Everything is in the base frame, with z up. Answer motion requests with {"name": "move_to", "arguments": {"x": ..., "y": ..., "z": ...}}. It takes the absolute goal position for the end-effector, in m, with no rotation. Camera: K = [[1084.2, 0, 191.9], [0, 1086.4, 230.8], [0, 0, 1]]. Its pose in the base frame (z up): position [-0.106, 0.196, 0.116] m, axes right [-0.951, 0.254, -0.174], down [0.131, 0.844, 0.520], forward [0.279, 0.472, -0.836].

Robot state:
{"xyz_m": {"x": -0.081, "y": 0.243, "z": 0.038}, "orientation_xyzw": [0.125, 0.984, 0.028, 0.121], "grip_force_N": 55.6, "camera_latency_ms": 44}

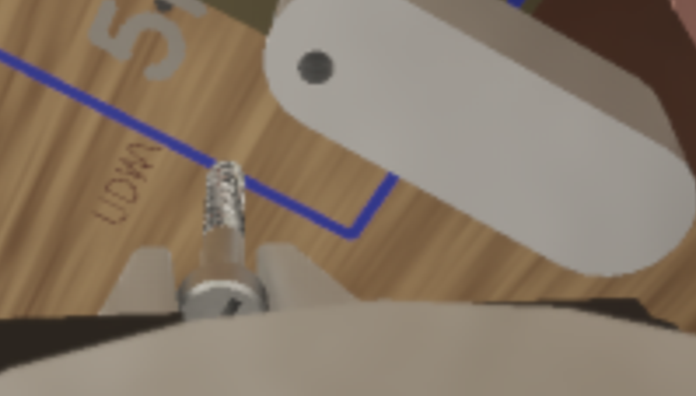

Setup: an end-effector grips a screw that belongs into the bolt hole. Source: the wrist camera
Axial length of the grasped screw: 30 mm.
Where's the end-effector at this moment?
{"x": -0.081, "y": 0.243, "z": 0.038}
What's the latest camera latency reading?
44 ms
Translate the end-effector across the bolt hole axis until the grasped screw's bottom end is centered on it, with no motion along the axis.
{"name": "move_to", "arguments": {"x": -0.088, "y": 0.244, "z": 0.038}}
